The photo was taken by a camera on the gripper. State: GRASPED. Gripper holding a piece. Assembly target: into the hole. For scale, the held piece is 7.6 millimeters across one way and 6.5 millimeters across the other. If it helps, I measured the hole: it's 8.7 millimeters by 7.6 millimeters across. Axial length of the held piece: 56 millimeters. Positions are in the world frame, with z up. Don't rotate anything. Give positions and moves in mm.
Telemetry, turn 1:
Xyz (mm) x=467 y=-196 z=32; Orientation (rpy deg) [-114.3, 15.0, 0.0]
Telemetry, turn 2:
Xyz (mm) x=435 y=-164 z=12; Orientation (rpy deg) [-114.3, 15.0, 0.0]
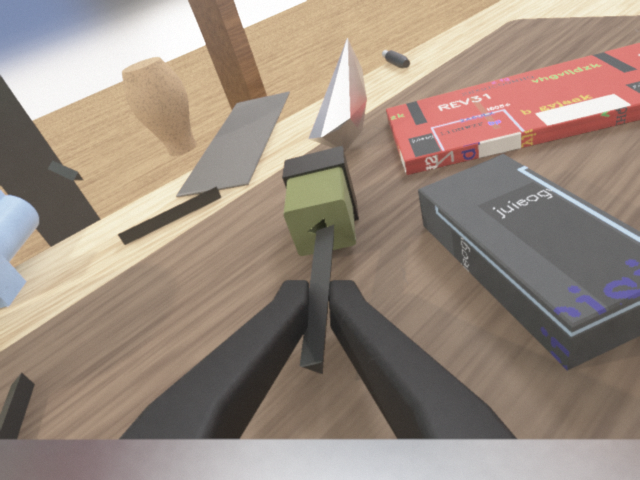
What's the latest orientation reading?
[-114.3, 15.0, 0.0]
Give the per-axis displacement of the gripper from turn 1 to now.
x=-32 y=32 z=-20
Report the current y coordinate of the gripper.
-164
